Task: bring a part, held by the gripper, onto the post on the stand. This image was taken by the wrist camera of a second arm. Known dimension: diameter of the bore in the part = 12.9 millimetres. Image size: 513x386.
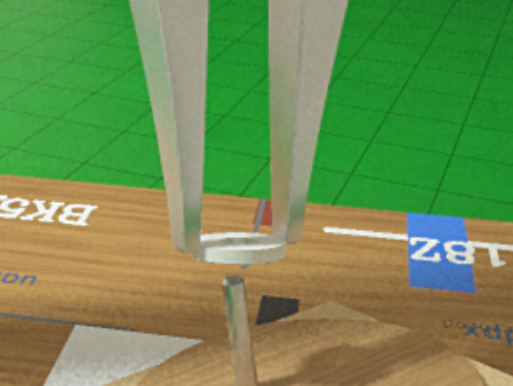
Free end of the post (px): (232, 277)
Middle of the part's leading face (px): (237, 254)
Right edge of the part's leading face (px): (285, 254)
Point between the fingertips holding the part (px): (237, 247)
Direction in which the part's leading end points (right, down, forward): [0.00, 0.98, 0.21]
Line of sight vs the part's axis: 78°
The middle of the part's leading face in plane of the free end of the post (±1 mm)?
No
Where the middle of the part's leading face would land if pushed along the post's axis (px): (240, 275)
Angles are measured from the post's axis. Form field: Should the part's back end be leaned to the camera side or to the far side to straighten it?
The back end should be leaned 7° to the camera side.
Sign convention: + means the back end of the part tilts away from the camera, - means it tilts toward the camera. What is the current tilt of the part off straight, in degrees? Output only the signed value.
+7
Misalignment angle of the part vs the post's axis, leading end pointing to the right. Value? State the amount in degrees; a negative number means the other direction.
-8
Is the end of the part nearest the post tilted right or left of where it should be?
left
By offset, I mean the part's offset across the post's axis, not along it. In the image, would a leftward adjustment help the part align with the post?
Yes
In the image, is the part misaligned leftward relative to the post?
No
